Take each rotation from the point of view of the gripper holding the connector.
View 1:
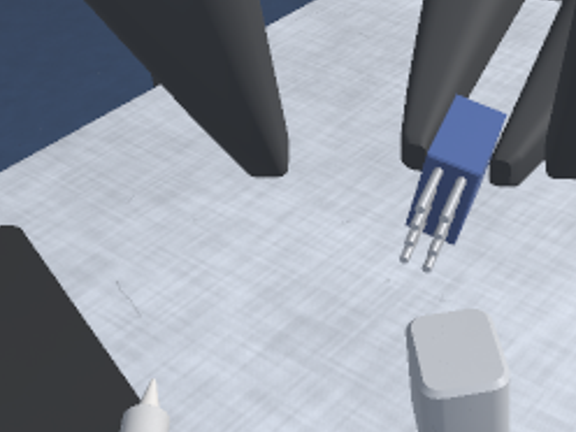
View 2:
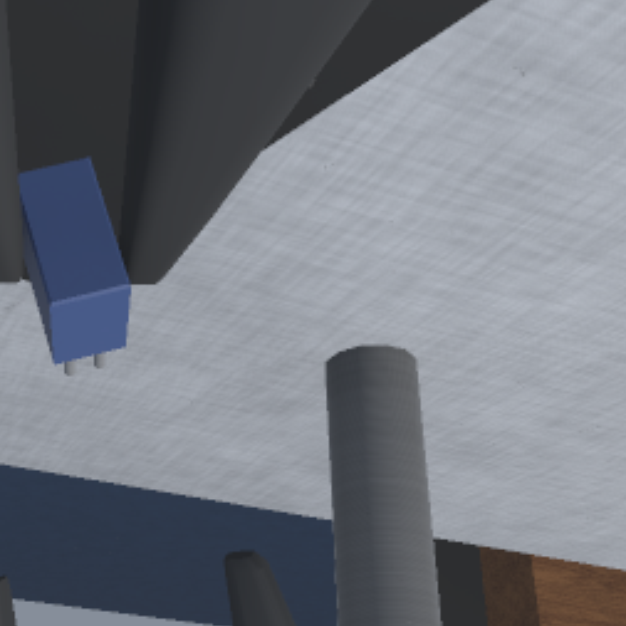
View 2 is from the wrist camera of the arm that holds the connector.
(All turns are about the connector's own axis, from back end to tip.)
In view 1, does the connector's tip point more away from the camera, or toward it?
Toward
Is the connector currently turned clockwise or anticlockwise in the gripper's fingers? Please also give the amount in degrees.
Anticlockwise, 15°
